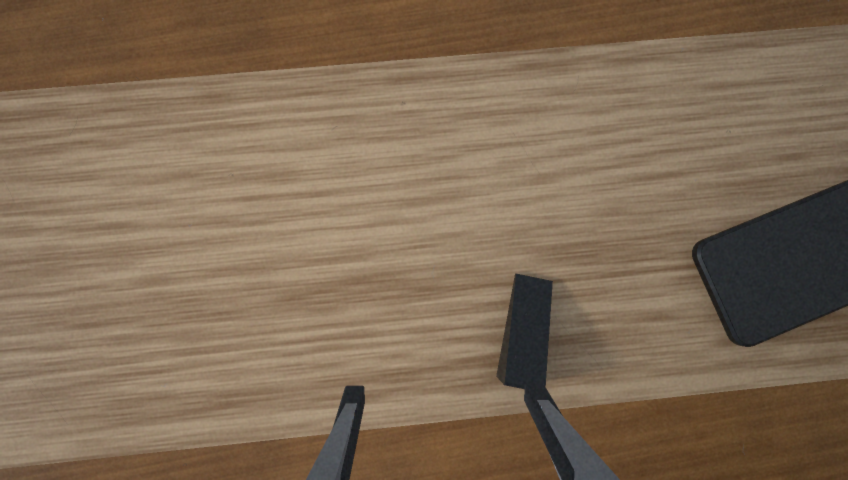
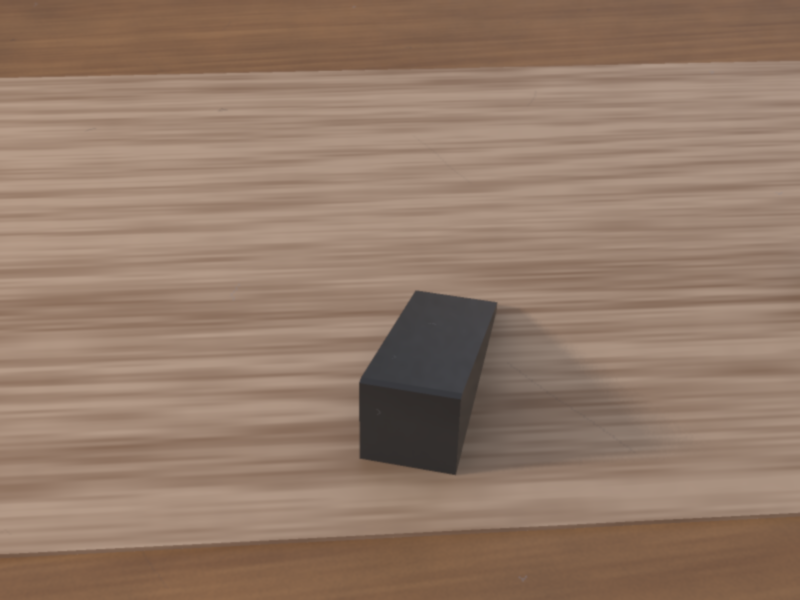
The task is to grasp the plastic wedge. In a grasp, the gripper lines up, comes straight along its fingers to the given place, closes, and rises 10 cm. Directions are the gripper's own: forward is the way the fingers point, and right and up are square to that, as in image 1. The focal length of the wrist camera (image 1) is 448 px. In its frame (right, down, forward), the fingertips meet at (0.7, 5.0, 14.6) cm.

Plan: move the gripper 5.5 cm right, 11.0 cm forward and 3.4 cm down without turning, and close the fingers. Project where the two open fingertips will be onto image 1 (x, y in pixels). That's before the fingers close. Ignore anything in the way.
(480, 352) and (568, 351)

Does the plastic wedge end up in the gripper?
Yes.

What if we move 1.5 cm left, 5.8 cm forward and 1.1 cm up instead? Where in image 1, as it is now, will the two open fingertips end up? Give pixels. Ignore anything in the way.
(344, 306) and (459, 305)

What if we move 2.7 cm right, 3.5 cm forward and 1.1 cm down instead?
(439, 376) and (566, 374)
